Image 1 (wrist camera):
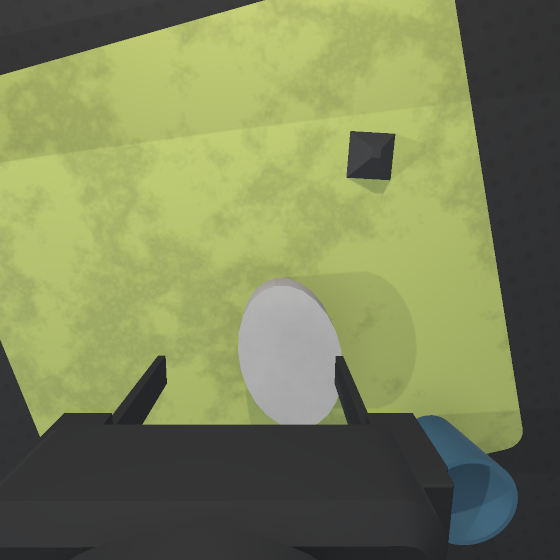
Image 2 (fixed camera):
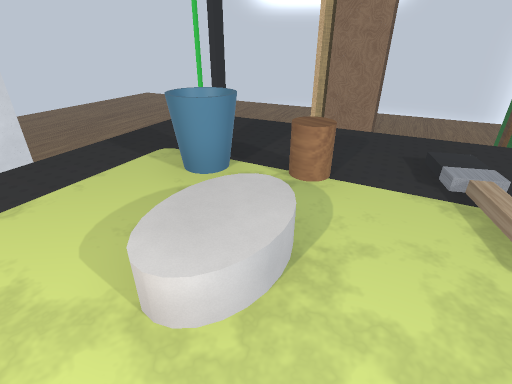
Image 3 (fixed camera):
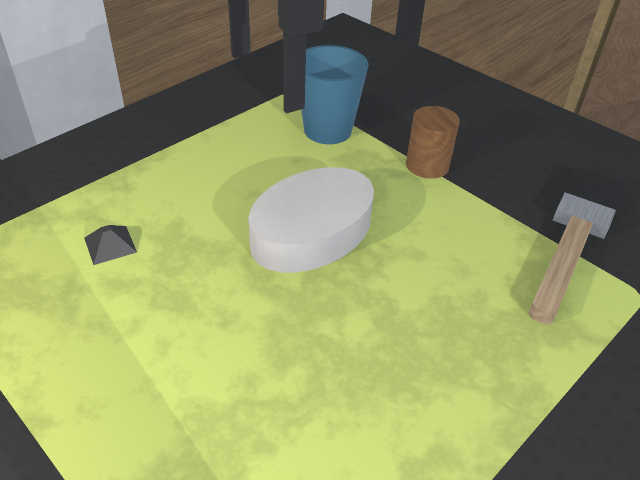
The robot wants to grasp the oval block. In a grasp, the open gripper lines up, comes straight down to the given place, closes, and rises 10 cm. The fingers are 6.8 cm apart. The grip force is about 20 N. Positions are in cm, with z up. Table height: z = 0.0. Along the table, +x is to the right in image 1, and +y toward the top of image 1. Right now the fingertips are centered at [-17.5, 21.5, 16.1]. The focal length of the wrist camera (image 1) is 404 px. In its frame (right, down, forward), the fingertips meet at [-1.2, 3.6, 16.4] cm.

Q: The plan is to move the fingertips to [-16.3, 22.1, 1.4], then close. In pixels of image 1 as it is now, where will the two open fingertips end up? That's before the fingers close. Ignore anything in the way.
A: [232, 282] and [322, 282]

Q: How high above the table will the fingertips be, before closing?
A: 1.4 cm

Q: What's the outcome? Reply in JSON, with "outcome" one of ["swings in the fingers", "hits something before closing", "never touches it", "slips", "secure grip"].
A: {"outcome": "slips"}

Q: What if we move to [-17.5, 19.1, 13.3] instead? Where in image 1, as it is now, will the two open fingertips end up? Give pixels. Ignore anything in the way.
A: [184, 391] and [325, 391]

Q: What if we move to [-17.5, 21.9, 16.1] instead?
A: [165, 359] and [335, 359]

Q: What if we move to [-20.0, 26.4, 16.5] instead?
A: [87, 248] and [270, 248]

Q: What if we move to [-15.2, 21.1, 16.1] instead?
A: [223, 378] and [390, 378]

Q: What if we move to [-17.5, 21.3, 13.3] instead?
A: [182, 347] and [326, 347]

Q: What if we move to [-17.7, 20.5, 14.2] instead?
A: [174, 372] and [323, 372]

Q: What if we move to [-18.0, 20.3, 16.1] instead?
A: [153, 395] and [319, 395]

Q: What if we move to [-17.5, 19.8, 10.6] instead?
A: [195, 357] and [319, 357]
